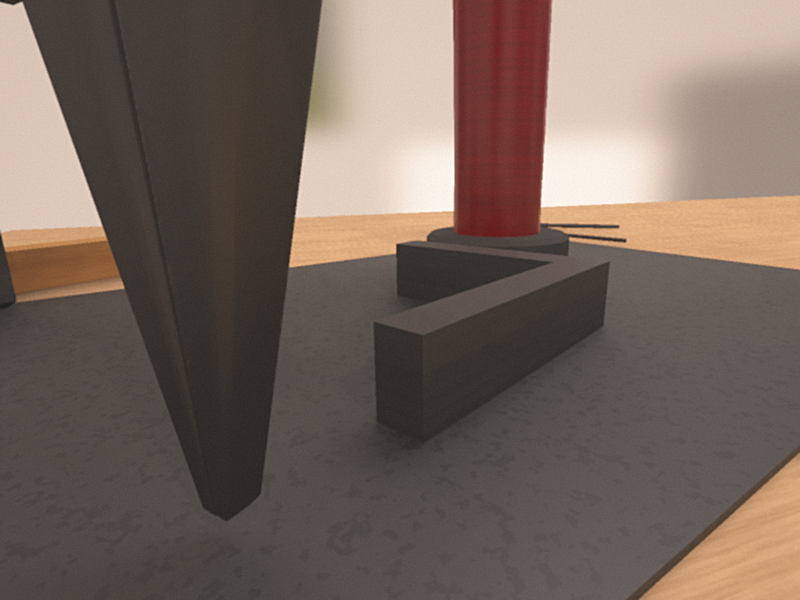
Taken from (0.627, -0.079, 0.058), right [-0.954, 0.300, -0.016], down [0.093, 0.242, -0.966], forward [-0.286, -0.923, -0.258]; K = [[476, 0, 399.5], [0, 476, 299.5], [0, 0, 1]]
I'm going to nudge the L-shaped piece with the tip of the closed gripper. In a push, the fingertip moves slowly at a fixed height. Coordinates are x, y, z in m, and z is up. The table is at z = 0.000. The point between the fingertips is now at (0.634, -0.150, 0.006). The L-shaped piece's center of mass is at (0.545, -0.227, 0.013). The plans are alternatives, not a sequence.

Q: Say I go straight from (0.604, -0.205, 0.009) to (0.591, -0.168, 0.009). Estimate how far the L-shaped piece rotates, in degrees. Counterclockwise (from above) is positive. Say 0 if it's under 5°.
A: 13

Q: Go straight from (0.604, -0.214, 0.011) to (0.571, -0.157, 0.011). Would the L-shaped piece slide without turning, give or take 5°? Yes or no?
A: No

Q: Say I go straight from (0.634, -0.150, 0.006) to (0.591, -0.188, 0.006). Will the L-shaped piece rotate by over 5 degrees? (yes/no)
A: no
